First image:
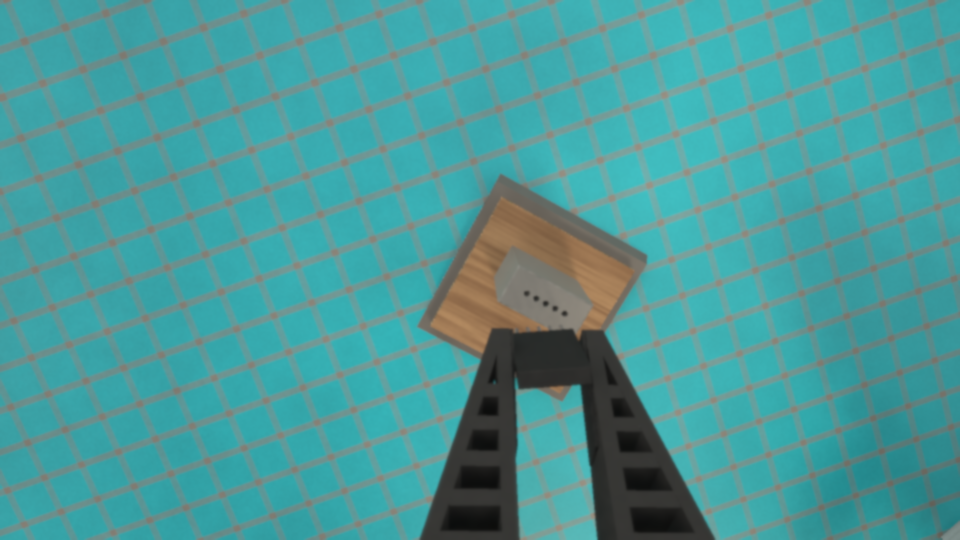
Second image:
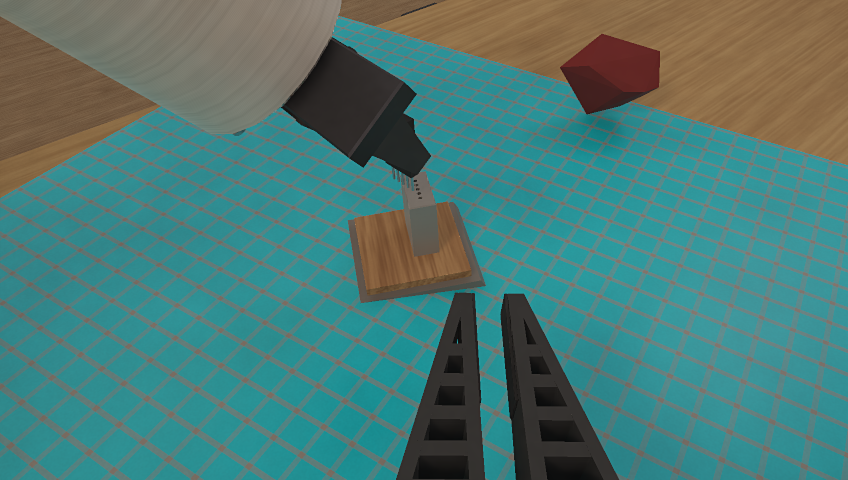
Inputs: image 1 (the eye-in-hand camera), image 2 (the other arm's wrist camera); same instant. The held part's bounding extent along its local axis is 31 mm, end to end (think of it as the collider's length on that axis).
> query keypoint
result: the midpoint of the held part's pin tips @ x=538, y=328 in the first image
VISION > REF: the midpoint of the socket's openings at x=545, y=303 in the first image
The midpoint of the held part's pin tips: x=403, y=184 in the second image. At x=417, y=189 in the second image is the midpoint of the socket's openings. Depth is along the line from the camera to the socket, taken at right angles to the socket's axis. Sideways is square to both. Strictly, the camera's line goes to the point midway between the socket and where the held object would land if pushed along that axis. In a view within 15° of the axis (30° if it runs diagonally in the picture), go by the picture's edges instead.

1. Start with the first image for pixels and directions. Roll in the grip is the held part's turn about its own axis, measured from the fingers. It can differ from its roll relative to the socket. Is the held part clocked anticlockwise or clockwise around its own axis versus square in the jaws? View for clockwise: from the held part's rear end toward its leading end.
anticlockwise
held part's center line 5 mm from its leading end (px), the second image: x=402, y=173
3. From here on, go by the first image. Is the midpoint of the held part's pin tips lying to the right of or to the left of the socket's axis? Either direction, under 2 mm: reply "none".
left
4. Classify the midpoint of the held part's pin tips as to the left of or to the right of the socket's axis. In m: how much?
left, 0.003 m
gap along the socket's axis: 0.004 m
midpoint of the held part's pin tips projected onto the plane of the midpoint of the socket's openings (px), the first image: x=536, y=323
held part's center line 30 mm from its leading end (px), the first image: x=554, y=377
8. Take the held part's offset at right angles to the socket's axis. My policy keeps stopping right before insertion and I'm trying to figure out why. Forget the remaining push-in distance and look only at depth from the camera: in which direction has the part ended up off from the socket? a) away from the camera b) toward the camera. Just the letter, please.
a
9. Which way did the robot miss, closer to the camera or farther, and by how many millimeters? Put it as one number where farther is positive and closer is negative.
+4 mm
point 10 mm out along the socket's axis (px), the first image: x=550, y=316
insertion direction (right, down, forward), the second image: [0.06, 0.72, 0.69]
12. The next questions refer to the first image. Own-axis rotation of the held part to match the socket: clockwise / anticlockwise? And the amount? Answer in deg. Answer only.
clockwise, 33°
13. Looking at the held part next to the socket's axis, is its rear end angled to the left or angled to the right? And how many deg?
0°
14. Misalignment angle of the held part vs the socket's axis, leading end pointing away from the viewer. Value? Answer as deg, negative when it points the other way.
0
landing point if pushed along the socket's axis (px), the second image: x=404, y=192
